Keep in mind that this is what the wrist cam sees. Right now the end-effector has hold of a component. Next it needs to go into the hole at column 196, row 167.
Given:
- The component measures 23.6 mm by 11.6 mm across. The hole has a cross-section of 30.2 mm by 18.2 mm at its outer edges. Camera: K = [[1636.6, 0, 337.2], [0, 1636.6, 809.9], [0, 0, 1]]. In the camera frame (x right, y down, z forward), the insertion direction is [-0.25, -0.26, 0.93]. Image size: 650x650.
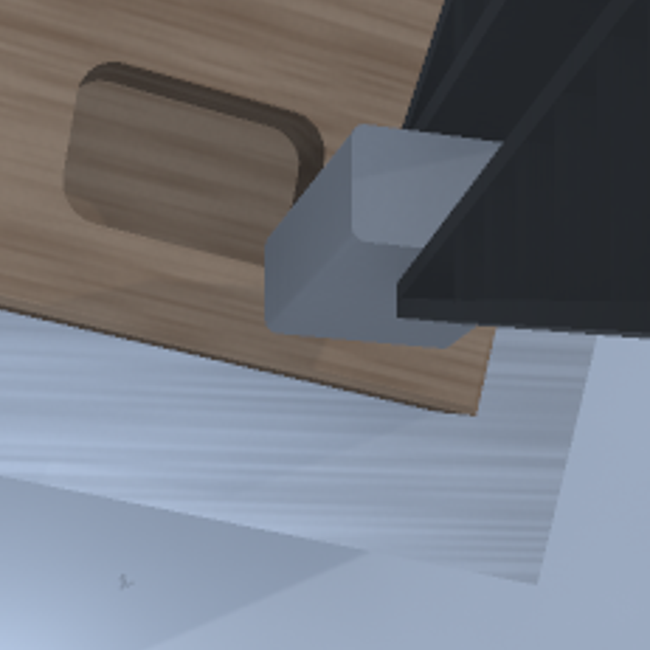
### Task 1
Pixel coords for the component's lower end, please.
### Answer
x=360, y=292
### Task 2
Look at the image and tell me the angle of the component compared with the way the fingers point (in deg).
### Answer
0°
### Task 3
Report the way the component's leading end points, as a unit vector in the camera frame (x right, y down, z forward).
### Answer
[-0.30, 0.00, 0.95]
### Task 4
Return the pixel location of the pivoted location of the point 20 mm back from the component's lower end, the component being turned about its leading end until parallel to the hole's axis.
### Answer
x=409, y=285
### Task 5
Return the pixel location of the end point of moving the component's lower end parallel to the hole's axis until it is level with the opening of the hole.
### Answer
x=342, y=295
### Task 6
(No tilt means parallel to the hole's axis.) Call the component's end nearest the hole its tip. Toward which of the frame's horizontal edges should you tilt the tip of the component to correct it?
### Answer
Toward the top edge
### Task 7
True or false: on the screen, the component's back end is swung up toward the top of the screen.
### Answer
True
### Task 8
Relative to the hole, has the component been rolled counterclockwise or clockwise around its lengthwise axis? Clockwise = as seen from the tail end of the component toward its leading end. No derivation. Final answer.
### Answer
counterclockwise
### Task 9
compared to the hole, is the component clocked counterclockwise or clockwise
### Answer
counterclockwise
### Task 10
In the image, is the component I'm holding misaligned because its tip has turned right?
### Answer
No
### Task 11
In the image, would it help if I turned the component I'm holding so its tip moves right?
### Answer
Yes
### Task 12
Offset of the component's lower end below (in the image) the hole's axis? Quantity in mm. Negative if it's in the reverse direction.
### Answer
+14.3
